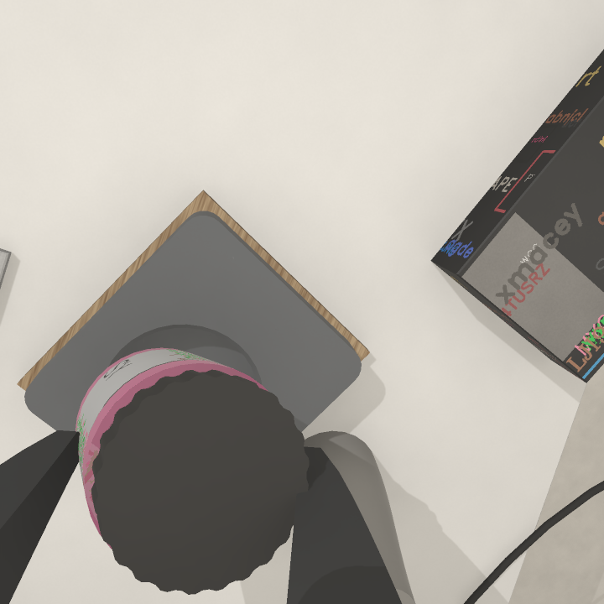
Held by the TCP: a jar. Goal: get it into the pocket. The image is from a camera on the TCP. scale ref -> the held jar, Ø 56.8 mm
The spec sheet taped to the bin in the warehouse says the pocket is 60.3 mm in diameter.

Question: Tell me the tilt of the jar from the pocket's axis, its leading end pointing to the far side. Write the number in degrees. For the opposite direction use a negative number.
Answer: 17
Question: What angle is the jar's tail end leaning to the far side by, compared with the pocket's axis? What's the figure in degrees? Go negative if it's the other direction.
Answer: -17
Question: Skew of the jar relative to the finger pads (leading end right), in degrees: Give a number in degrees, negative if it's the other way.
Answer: -25
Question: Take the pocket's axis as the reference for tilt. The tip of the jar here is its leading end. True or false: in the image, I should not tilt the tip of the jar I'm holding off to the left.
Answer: True
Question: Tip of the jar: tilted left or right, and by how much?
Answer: Left by 12°
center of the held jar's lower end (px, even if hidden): (158, 425)
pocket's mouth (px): (183, 401)
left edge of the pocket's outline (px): (105, 391)
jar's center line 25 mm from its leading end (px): (171, 440)
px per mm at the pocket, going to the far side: 2.3
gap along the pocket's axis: 21.4 mm
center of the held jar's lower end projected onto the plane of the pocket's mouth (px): (163, 400)
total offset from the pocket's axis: 7.7 mm
